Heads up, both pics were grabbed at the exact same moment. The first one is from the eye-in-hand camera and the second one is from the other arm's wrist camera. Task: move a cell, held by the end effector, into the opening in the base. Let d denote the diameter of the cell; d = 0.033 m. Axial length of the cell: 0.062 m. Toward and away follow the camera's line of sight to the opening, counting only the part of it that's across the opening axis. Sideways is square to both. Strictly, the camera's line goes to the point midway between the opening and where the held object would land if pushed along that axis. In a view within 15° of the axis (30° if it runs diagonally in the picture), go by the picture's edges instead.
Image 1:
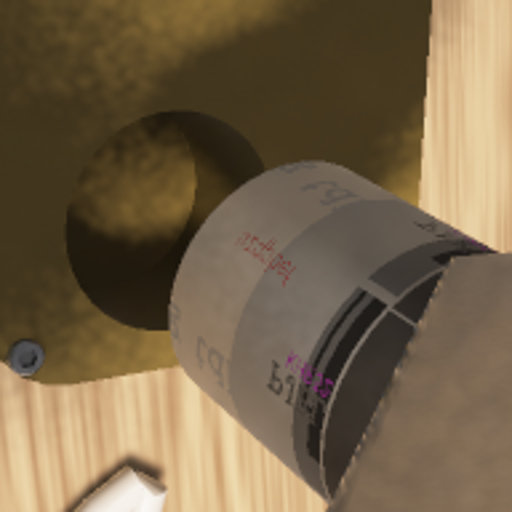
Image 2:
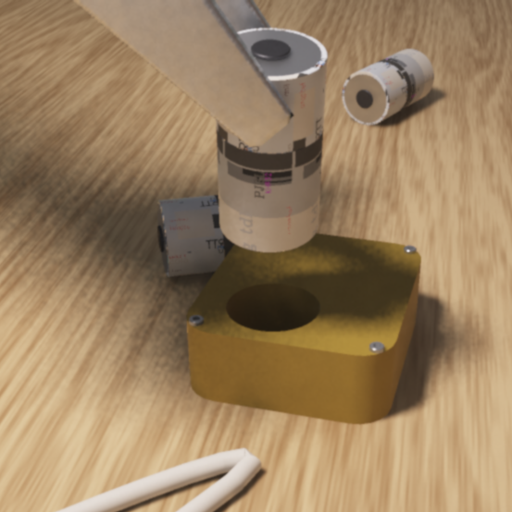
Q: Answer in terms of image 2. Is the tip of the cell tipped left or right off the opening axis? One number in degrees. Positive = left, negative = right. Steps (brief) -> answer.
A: Tip at (269, 223)
50 mm back along its center line: (270, 86)
If it were straight, that would be at (268, 74)
The difference has a component of 2.2 px right
At about 3.32 px/mm, that's 2.2 / 3.32 = 0.7 mm
Its back end leans asin(0.7 / 50) = 1° that way, so its tip points left
Final answer: 1
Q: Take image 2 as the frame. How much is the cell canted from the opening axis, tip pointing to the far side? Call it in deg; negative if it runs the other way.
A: 10
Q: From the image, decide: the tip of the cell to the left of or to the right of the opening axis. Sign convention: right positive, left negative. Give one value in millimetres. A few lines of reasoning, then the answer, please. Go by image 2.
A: Tip at (269, 223), opening at (273, 306)
Gap along the axis ≈ 33.0 mm
Pushed straight in, it lands at (269, 307)
Its miss has a component of 3.6 px left
Scale that way ≈ 2.82 px/mm
Offset = 3.6 / 2.82 = 1.3 mm
Final answer: -1.3
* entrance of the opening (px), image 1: (175, 222)
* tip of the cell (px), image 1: (285, 283)
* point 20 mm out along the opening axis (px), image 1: (241, 252)
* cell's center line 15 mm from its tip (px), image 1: (357, 334)
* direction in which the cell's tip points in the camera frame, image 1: [-0.64, -0.35, 0.69]
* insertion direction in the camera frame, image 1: [-0.61, -0.19, 0.77]
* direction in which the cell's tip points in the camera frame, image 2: [-0.04, 0.73, 0.68]
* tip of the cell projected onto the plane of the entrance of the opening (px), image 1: (168, 228)
